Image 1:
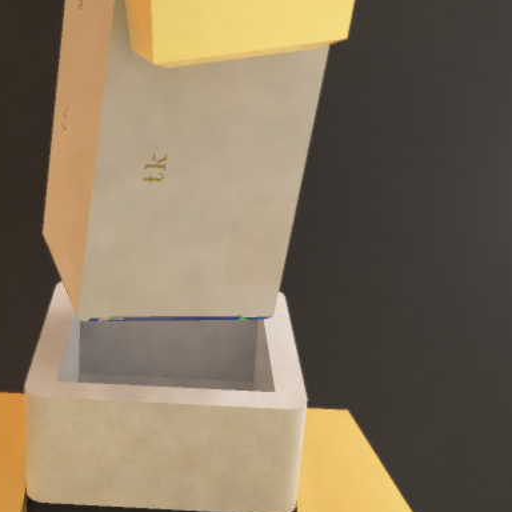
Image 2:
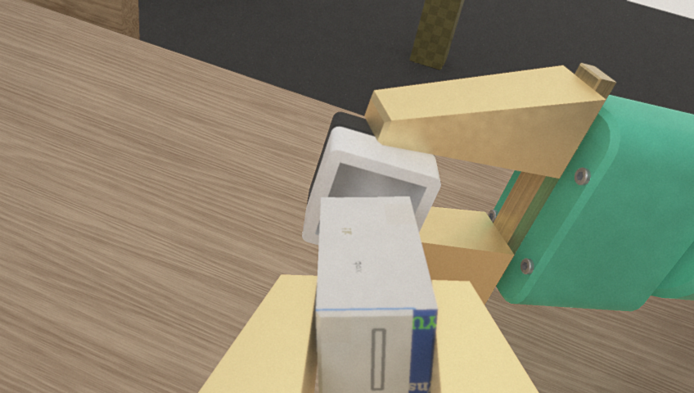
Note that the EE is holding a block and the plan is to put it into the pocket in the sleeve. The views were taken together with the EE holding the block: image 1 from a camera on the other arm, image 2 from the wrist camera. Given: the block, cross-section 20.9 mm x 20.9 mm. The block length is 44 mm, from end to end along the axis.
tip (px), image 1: (150, 278)
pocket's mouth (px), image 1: (168, 336)
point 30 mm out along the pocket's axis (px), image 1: (180, 72)
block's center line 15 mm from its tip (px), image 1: (169, 149)
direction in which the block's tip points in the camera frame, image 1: [-0.13, 0.91, 0.39]
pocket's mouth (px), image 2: (369, 211)
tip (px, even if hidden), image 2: (364, 233)
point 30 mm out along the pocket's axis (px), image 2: (370, 290)
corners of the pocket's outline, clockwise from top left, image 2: (339, 162), (427, 187), (395, 255), (314, 234)
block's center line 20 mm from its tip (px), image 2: (369, 281)
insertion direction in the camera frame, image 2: [0.03, -0.53, 0.85]
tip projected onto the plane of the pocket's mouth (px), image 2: (364, 217)
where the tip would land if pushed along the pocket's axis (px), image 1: (148, 333)
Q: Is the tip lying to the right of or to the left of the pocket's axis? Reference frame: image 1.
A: left
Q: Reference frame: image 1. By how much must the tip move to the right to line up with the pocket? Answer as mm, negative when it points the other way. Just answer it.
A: +2.2
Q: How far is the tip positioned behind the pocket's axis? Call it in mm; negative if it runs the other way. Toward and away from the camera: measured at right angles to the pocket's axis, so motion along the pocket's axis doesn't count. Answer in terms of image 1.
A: +0.5
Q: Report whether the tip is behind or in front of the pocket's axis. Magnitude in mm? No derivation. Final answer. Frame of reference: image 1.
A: behind, 0.5 mm
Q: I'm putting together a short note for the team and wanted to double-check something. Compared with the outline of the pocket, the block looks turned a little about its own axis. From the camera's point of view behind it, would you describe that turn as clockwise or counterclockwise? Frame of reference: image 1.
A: Counterclockwise
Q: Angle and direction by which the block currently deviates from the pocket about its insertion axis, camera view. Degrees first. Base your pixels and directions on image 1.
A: 17.6° counterclockwise
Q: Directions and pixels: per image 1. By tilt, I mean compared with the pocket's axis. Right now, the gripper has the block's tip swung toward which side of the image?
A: Left
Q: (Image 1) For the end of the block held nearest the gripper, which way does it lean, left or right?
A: right
